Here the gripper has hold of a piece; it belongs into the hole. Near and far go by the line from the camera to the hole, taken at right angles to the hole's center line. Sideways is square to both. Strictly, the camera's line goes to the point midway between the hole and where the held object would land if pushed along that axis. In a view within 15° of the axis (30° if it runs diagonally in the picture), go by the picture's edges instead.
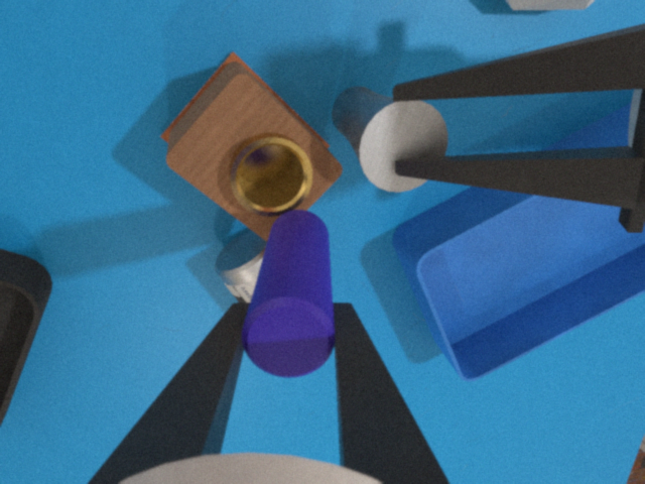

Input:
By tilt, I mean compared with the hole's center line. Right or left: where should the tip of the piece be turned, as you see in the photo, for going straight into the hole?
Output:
left
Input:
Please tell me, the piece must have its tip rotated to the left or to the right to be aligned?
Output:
To the left.
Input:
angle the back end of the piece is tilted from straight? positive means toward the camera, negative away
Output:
+11°
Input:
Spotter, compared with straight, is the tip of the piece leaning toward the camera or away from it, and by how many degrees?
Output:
Away from the camera, 11°
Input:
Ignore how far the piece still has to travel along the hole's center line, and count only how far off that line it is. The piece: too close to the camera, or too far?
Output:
Too far
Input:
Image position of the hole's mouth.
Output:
(272, 178)
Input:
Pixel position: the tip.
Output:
(299, 236)
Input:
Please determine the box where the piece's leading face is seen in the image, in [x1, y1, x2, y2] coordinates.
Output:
[274, 212, 324, 260]
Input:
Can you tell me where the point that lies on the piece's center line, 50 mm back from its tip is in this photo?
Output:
(294, 280)
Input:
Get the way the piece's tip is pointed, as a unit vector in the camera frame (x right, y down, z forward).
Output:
[0.00, -0.36, 0.93]
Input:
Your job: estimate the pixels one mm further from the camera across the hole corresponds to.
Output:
2.1
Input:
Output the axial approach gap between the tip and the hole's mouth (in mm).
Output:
6.5 mm
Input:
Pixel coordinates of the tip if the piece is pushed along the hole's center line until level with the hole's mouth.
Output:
(297, 231)
